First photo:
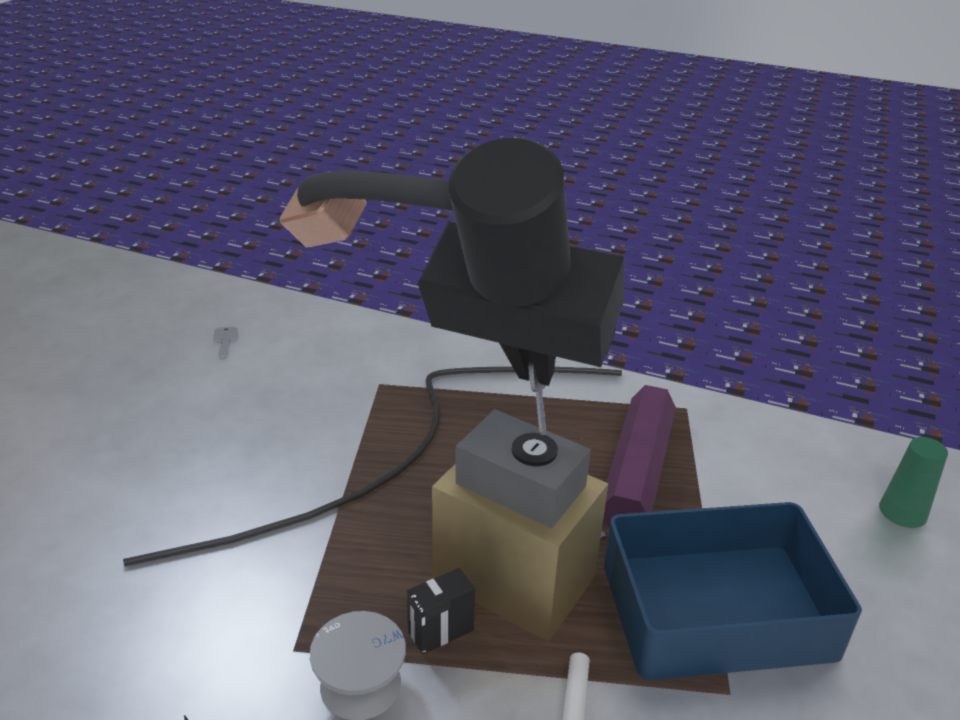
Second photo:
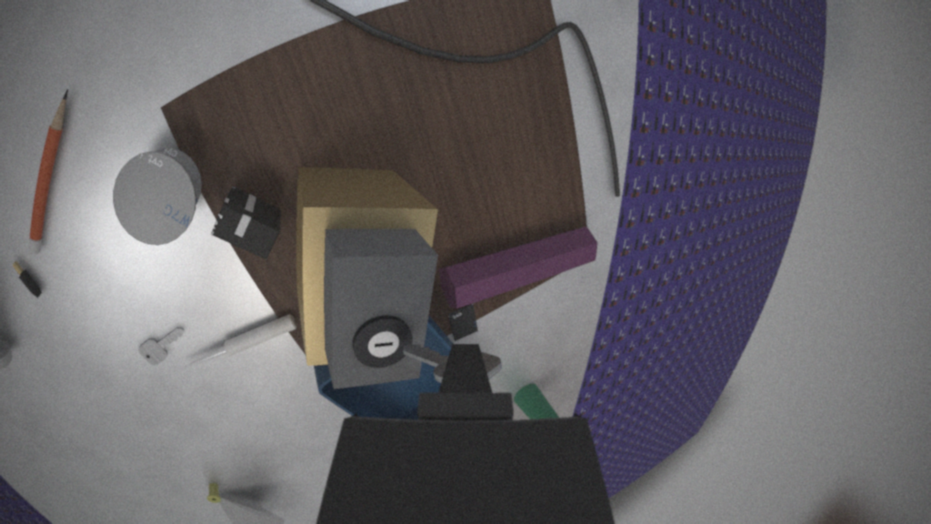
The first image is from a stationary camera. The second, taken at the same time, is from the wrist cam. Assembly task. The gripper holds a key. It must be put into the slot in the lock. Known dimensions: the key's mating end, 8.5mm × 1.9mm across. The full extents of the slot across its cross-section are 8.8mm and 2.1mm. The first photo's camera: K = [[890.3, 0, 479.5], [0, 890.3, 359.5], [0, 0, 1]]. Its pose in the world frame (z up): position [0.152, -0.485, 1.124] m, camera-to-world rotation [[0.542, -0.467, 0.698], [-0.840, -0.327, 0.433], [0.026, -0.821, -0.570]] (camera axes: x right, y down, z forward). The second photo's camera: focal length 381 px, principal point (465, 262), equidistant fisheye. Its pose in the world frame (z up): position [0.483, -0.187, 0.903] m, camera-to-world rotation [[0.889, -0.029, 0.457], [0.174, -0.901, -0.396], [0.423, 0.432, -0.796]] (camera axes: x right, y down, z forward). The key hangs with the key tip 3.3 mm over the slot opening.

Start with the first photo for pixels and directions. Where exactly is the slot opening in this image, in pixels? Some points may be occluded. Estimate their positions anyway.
(534, 447)
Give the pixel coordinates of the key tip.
(543, 434)
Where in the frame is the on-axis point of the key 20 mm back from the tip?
(540, 402)
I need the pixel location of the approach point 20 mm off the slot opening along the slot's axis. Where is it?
(536, 421)
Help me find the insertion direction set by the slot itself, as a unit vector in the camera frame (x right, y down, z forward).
[-0.03, 0.82, 0.57]
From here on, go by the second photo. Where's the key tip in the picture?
(406, 347)
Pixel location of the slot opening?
(383, 344)
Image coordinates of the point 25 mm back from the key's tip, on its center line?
(443, 360)
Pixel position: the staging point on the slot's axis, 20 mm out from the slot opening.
(396, 373)
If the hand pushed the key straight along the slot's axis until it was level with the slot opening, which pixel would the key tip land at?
(404, 342)
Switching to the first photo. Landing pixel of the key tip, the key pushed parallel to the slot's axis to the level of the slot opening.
(543, 438)
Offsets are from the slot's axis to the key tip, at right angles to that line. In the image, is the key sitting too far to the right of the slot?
Yes
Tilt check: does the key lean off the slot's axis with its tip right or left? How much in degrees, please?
Right, 10°
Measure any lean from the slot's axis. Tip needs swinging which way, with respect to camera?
Away from the camera.
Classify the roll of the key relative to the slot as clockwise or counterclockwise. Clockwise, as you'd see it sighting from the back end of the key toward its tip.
Counterclockwise
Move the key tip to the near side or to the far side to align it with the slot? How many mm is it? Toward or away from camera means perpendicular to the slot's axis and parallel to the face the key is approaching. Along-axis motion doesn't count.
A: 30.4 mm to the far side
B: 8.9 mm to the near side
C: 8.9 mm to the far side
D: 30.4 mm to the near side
B
